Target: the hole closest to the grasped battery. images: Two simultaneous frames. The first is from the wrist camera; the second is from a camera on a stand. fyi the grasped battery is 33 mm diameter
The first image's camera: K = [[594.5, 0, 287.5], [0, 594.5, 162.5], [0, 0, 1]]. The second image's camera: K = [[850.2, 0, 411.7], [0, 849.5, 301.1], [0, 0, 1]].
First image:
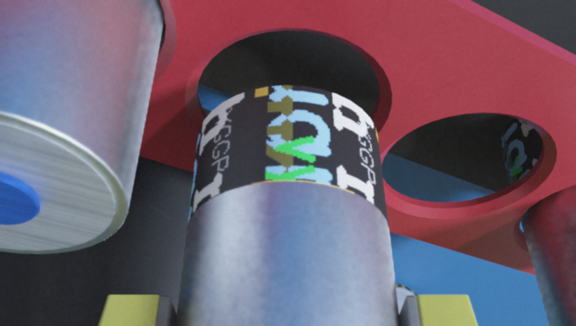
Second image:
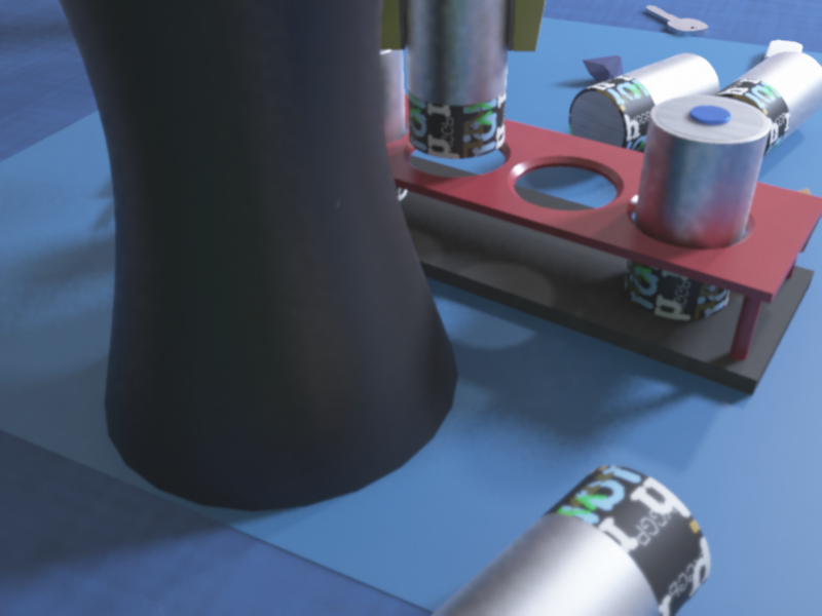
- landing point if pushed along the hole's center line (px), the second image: [456, 155]
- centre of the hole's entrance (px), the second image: [456, 151]
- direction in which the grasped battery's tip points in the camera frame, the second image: [0.02, 0.81, 0.59]
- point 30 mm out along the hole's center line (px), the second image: [457, 70]
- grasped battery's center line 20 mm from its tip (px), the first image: [287, 242]
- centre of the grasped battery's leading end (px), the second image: [456, 138]
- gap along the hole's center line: 6.7 mm
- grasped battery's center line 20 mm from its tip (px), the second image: [456, 83]

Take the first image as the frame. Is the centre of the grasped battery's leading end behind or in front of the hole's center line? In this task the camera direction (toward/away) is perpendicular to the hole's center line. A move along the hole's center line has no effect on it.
behind
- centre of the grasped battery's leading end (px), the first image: [287, 146]
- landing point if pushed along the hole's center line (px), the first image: [287, 119]
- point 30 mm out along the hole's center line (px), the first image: [288, 251]
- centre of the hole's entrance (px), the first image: [288, 107]
